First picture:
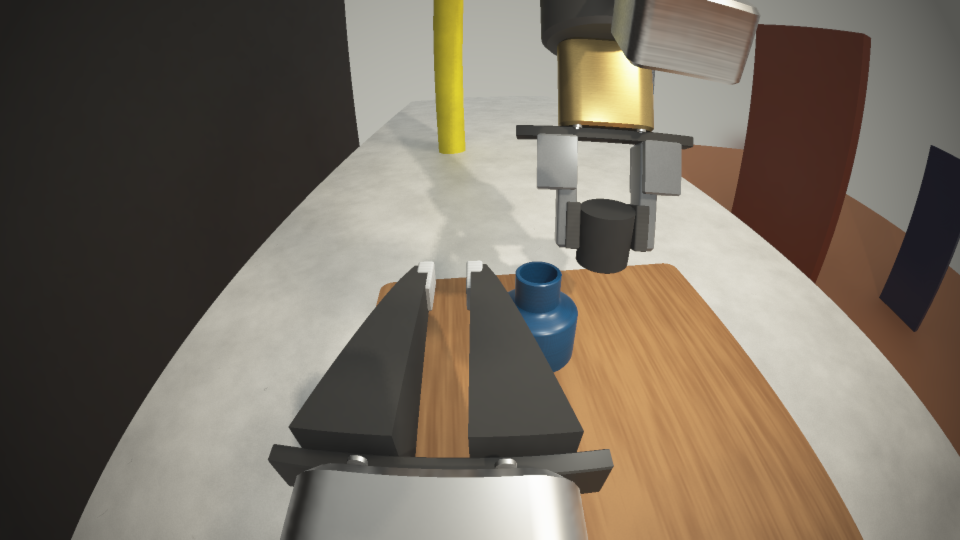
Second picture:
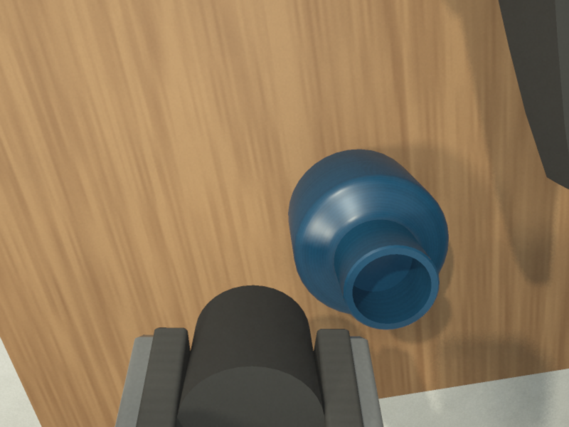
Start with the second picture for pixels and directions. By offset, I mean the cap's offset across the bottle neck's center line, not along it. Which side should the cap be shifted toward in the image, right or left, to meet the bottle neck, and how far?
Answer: Right, 37.3 mm
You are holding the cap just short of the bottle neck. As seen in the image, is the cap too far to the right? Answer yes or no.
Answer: No
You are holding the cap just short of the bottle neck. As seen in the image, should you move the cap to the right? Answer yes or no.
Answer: Yes
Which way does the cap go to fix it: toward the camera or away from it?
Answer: Toward the camera, 3.2 mm.
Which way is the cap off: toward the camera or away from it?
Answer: Away from the camera, 3.2 mm.
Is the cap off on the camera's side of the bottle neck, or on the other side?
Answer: the other side
